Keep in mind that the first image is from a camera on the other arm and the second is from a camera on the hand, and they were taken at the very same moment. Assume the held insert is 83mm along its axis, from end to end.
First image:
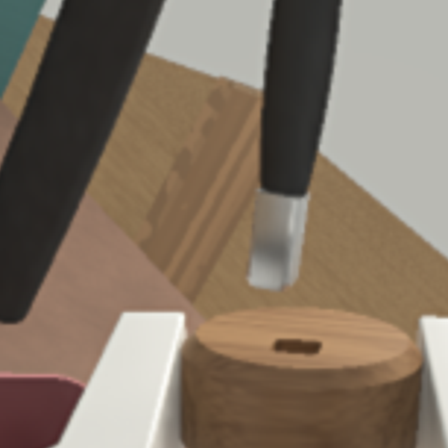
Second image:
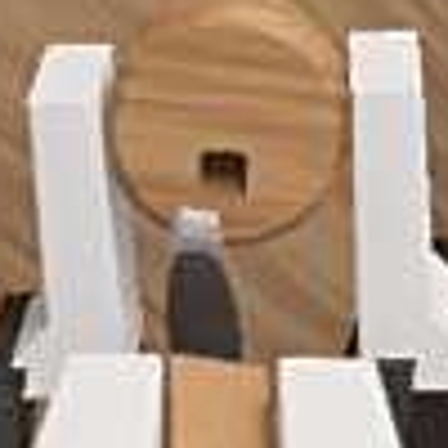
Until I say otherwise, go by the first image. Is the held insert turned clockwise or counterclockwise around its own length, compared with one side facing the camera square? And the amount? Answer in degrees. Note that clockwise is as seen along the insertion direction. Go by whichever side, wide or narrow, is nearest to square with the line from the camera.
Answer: Can't tell exactly from this view: somewhere between 31° clockwise and 0°. I'd look again from closer, or from another side.

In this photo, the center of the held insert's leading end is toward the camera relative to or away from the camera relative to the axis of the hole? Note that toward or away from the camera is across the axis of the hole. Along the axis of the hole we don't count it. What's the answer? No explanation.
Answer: toward

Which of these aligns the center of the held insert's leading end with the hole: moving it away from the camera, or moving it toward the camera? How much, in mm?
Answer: 5 mm away

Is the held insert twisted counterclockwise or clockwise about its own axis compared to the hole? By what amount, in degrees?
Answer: 6° clockwise
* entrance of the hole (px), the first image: [296, 346]
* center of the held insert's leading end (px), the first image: [271, 285]
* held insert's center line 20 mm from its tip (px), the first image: [289, 141]
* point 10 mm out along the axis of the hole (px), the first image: [299, 279]
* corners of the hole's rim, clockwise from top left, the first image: [276, 337], [324, 341], [317, 355], [268, 351]
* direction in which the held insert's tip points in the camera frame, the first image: [-0.14, 0.95, 0.28]
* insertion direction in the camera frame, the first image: [-0.05, 0.96, 0.27]
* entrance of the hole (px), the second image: [222, 173]
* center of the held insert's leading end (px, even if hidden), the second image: [194, 228]
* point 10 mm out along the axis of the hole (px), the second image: [219, 195]
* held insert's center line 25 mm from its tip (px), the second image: [200, 295]
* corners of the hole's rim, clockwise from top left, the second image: [200, 147], [249, 152], [245, 199], [196, 194]
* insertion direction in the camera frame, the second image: [0.05, -0.40, 0.92]
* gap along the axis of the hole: 10 mm
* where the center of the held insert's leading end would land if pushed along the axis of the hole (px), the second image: [198, 205]
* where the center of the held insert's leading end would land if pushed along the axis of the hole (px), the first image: [268, 354]
